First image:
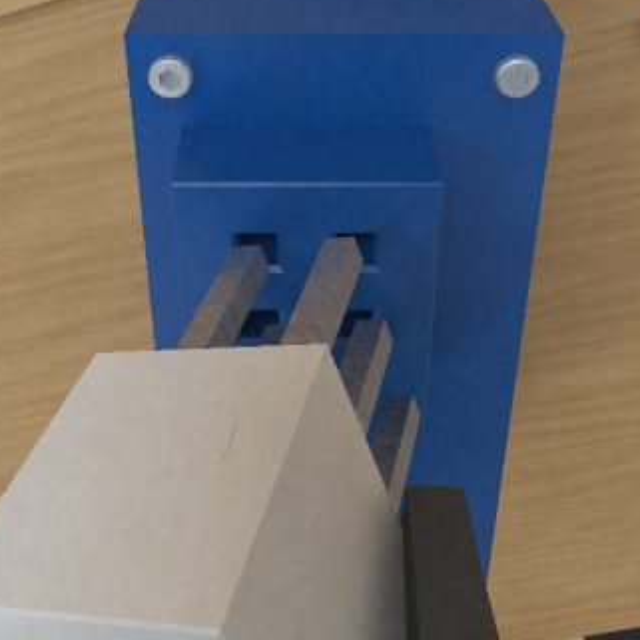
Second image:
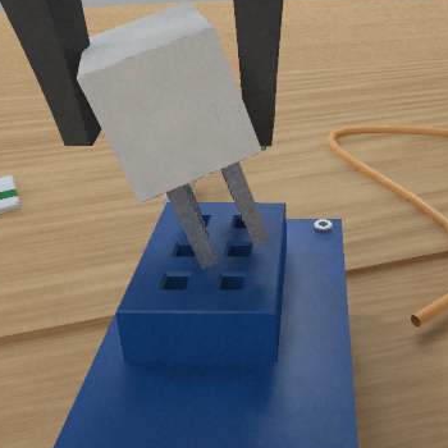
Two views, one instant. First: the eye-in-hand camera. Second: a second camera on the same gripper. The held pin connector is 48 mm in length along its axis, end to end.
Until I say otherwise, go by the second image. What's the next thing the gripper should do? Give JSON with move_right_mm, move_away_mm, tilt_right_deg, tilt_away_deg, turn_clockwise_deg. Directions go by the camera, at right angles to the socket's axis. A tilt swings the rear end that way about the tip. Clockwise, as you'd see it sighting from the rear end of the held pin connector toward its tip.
{"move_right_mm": -3.2, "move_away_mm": -2.8, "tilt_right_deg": 17, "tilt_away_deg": -1, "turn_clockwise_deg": 19}
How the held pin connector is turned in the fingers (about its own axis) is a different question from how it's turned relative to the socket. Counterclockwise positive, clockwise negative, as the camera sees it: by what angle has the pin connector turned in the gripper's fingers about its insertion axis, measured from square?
19°
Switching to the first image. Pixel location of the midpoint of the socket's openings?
x=307, y=328
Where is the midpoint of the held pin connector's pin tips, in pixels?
x=328, y=333
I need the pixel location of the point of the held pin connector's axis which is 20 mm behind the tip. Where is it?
x=276, y=470
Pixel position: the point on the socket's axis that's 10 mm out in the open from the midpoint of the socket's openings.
x=307, y=388
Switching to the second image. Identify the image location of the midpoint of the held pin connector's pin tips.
x=224, y=224
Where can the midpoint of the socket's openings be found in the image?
x=212, y=248
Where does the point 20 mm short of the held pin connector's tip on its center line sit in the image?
x=193, y=152
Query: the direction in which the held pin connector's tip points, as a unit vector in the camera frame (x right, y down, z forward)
[0.29, 0.86, 0.43]
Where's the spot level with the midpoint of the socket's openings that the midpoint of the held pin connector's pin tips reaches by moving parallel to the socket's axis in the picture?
x=226, y=240
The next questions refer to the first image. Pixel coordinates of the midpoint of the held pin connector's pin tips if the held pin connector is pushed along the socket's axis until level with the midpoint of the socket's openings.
x=327, y=307
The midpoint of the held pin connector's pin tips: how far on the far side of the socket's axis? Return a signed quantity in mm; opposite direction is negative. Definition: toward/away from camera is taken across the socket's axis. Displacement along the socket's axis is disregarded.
-3.3
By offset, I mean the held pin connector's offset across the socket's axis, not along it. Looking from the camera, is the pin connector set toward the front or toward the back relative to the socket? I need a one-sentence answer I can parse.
It is set toward the front.
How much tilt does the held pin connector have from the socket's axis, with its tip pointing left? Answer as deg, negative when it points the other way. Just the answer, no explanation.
-17
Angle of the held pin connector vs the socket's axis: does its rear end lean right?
no
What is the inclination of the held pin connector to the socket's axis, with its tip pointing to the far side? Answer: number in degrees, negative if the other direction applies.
-2
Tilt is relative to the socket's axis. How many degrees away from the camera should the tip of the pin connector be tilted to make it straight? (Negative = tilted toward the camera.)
2°
